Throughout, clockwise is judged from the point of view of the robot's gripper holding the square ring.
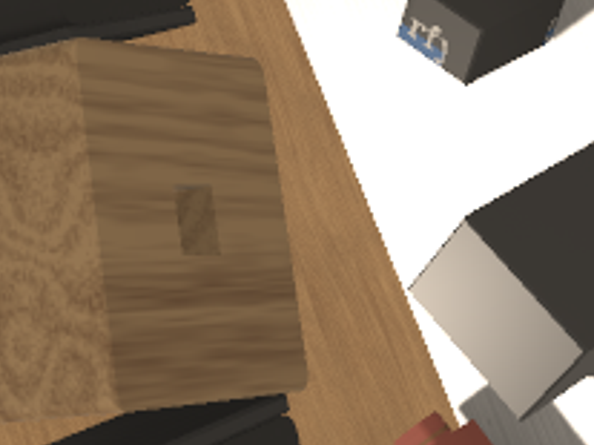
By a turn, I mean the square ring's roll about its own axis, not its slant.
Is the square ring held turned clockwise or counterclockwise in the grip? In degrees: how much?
Counterclockwise, 10 deg
